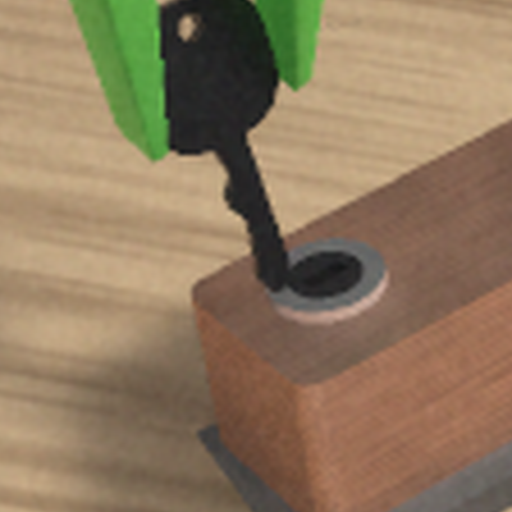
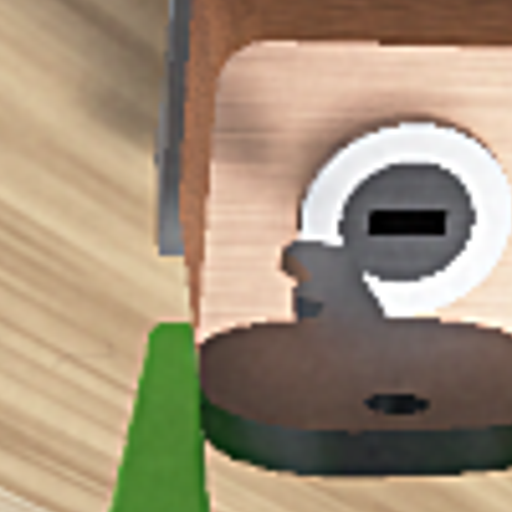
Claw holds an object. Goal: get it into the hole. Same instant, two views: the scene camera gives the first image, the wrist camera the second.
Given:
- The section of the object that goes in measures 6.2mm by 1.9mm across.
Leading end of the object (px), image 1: (278, 290)
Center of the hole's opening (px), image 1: (325, 274)
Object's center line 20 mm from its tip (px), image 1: (237, 172)
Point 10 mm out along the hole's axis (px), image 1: (315, 221)
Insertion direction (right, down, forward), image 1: [0.15, 0.88, 0.44]
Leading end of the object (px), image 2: (305, 250)
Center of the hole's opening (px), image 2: (407, 222)
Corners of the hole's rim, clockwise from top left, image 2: (370, 208), (447, 210), (443, 236), (367, 235)
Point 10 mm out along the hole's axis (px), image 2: (428, 281)
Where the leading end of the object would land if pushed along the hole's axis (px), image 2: (302, 235)
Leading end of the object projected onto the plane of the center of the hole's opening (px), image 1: (280, 304)
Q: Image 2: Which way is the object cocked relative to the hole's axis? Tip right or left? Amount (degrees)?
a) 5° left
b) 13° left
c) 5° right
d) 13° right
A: a
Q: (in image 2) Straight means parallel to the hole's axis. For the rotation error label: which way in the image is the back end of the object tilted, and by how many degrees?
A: Right, 5°
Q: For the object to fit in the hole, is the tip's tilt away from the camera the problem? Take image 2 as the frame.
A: Yes
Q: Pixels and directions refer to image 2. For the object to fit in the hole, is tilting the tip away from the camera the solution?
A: No
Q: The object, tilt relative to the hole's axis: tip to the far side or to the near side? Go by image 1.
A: Near side
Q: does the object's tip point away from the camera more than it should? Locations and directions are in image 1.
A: no
